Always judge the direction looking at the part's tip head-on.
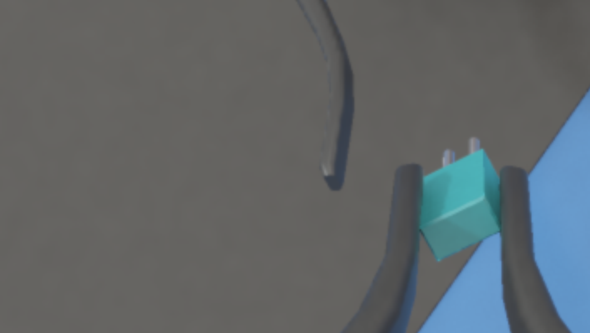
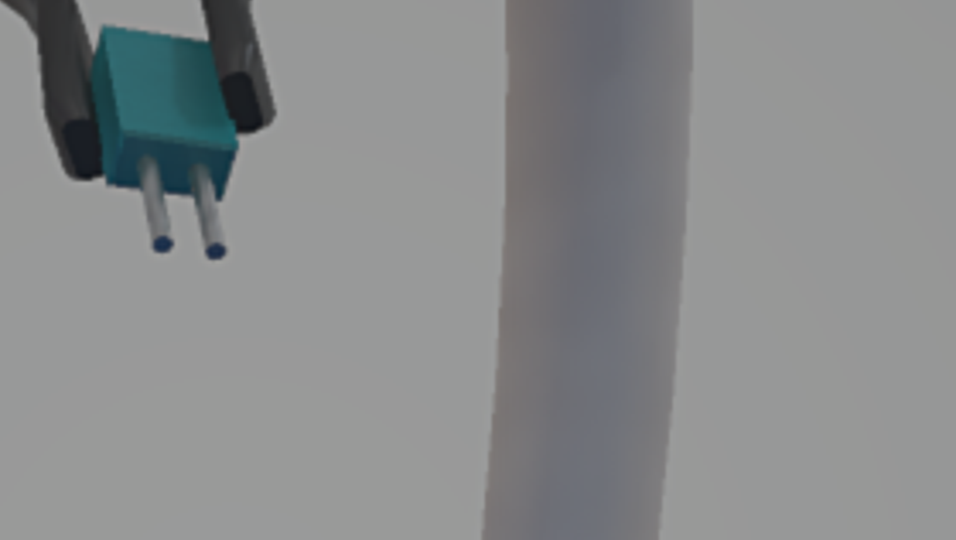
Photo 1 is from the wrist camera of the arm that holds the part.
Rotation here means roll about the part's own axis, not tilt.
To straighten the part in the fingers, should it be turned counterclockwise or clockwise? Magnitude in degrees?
Counterclockwise, 29°
